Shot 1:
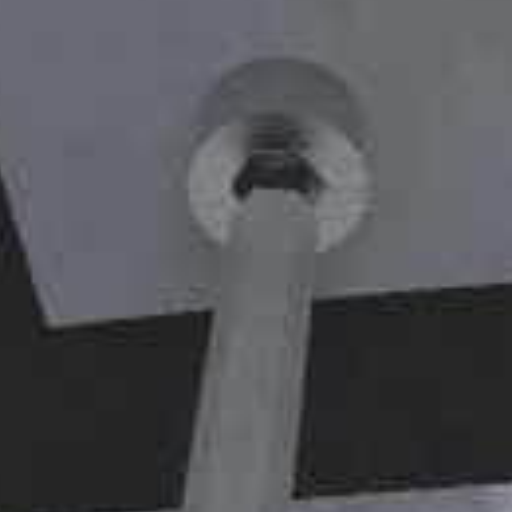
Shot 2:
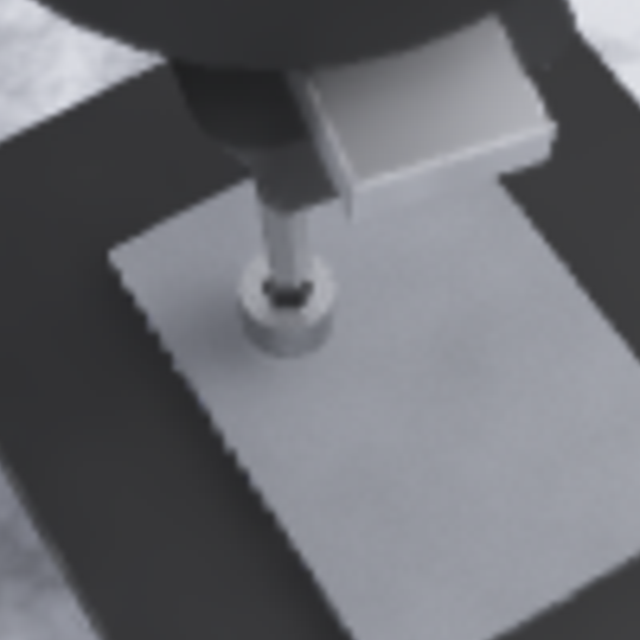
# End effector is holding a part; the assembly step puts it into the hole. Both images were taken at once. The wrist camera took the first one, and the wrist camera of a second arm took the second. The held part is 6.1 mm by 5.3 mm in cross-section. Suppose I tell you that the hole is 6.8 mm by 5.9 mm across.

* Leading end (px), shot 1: [275, 216]
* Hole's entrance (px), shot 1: [278, 188]
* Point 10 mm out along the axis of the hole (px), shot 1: [275, 271]
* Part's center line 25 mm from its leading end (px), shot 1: [239, 485]
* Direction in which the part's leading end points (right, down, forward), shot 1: [0.09, -0.81, 0.58]
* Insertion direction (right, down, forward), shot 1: [0.03, -0.77, 0.63]
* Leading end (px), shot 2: [291, 270]
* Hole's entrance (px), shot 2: [287, 288]
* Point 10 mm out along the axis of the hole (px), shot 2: [287, 251]
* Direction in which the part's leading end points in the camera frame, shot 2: [0.14, 0.56, 0.82]
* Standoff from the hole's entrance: 4.4 mm
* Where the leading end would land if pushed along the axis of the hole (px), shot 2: [291, 286]
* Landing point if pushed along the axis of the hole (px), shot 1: [276, 182]
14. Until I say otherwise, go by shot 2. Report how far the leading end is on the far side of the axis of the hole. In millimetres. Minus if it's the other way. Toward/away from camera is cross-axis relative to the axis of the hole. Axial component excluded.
+0.3
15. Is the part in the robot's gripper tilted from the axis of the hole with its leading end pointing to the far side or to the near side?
Near side
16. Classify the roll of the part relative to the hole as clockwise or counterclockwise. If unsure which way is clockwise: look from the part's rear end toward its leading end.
Clockwise
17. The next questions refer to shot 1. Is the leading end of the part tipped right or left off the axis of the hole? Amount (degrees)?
Right, 3.6°
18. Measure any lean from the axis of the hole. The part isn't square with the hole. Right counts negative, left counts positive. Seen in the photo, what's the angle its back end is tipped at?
3.6°
